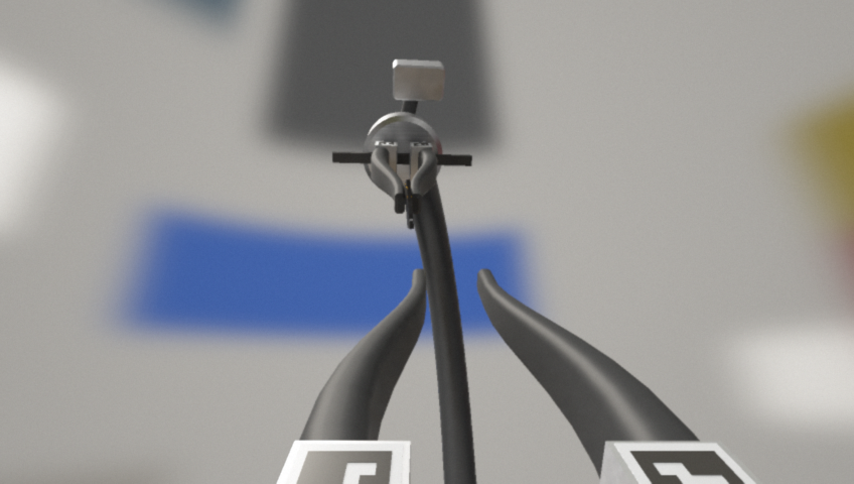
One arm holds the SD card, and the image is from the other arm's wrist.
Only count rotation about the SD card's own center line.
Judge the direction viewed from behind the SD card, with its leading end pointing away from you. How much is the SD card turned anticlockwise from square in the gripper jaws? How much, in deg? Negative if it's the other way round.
-5
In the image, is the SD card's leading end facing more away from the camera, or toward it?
toward
